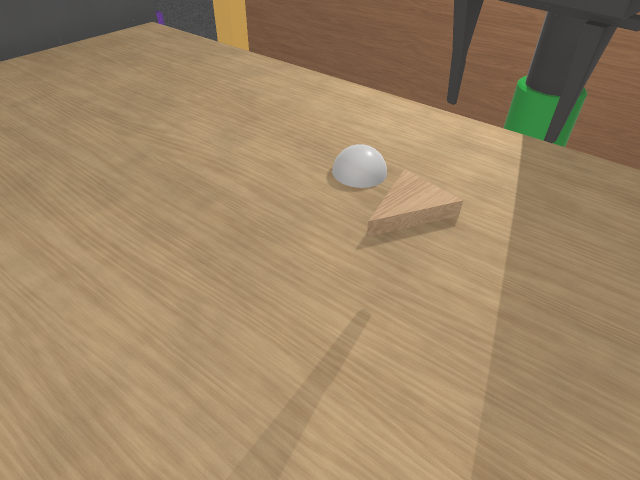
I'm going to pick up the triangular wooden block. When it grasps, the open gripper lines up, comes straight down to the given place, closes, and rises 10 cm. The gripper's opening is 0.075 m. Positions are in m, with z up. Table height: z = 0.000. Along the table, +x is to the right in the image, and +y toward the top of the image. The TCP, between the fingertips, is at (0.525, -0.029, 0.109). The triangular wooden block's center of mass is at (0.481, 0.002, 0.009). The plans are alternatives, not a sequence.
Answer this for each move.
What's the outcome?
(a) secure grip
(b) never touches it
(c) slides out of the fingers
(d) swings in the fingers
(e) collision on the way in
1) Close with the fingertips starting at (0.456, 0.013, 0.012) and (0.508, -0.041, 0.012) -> a
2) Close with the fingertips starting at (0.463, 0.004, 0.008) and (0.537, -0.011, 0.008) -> e
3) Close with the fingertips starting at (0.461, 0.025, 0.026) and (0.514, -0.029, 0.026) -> b
